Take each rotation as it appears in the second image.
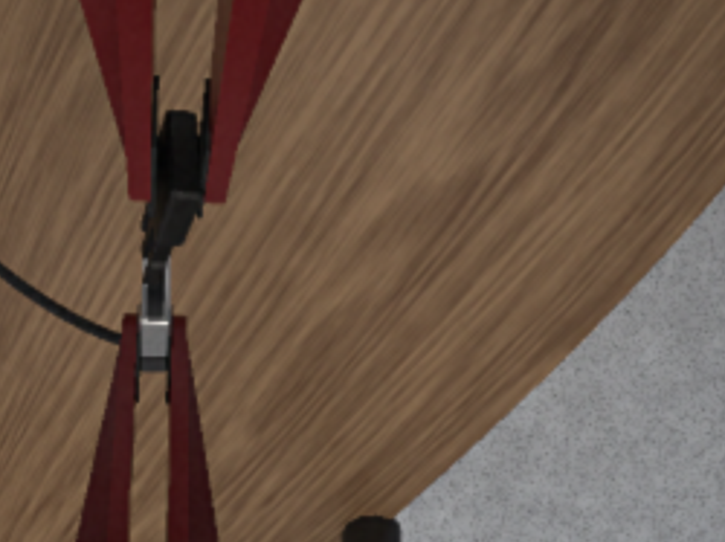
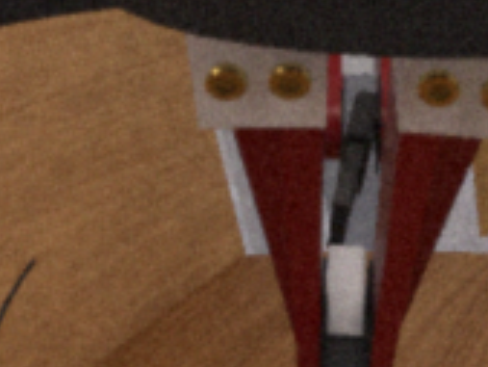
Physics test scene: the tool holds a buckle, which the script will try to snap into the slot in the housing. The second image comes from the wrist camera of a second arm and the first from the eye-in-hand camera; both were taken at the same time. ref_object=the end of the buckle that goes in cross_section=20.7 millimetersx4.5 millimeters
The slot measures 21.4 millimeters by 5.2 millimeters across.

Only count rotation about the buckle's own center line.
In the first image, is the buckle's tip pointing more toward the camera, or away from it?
away
